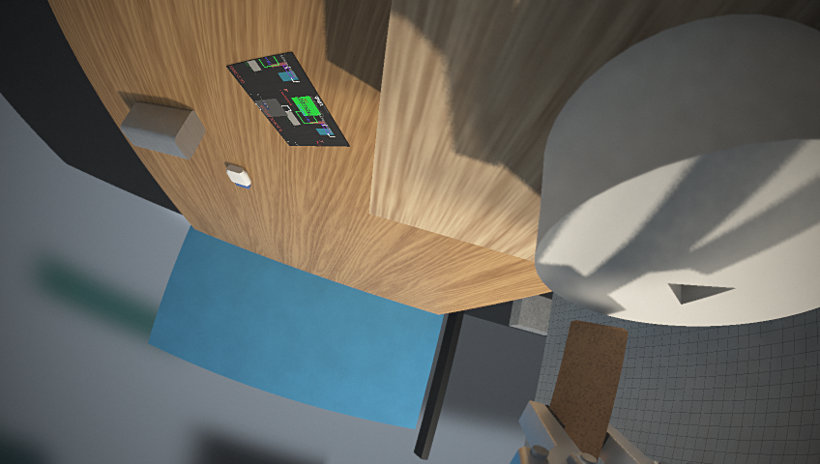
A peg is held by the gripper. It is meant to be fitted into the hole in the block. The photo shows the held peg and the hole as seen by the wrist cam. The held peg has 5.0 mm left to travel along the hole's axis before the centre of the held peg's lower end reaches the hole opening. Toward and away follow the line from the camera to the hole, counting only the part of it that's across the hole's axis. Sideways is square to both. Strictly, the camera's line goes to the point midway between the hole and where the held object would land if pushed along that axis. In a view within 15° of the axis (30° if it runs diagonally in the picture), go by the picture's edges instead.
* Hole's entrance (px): (695, 292)
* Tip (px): (598, 327)
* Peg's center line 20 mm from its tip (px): (587, 378)
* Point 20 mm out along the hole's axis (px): (692, 361)
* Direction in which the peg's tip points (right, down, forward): [0.33, -0.87, 0.37]
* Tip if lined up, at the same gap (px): (695, 309)
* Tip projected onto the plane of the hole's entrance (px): (599, 314)
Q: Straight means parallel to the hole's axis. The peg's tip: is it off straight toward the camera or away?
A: Away, by 4°.
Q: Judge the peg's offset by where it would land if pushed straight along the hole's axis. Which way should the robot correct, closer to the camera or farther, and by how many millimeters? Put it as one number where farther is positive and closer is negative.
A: -30 mm
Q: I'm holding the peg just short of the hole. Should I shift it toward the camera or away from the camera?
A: I should shift it toward the camera.
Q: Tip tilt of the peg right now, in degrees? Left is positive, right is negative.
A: -4°
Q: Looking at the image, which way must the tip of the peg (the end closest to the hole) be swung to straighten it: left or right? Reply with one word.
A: left
